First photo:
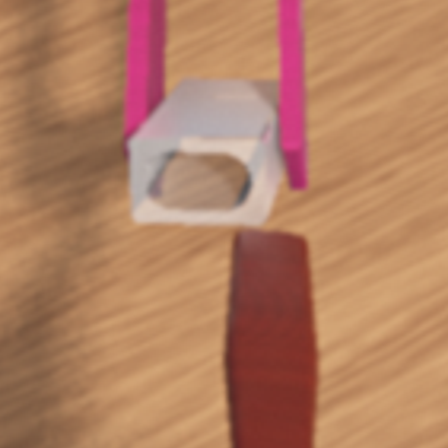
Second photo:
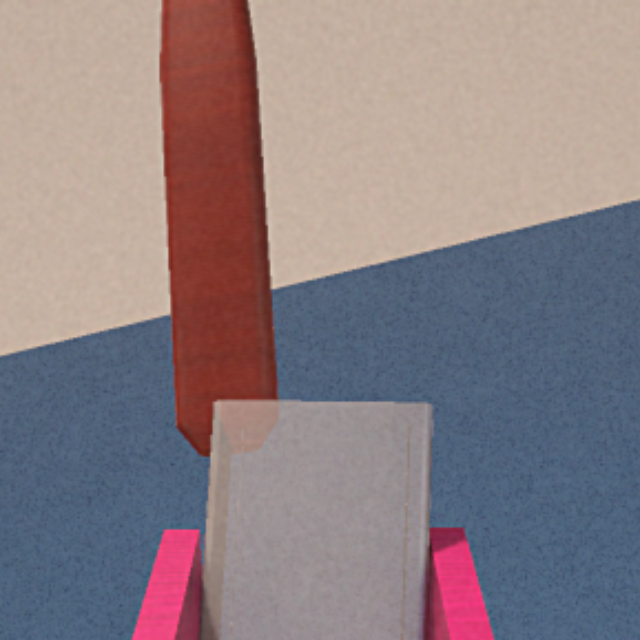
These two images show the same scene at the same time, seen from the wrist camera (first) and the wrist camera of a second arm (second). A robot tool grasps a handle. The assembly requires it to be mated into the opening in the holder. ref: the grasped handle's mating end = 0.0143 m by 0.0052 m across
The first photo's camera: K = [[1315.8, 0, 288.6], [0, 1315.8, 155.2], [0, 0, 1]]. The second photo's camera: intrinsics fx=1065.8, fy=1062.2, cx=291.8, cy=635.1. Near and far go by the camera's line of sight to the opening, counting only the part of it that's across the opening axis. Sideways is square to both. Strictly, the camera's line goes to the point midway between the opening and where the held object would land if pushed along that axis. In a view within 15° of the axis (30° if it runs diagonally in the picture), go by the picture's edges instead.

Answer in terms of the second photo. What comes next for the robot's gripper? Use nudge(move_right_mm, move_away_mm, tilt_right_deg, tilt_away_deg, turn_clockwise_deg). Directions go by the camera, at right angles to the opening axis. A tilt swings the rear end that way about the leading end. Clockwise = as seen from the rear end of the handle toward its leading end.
nudge(12.3, -12.3, 7, 0, -6)
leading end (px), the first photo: [270, 238]
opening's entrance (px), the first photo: [197, 181]
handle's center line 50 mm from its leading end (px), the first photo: [271, 341]
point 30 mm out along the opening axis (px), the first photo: [168, 232]
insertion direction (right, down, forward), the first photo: [0.10, -0.26, 0.96]
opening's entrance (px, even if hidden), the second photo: [326, 427]
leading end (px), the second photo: [229, 450]
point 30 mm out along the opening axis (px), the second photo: [337, 205]
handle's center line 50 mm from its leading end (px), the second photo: [210, 116]
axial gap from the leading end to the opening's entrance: 0.6 mm
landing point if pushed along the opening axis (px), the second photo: [229, 455]
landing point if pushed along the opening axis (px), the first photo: [270, 237]
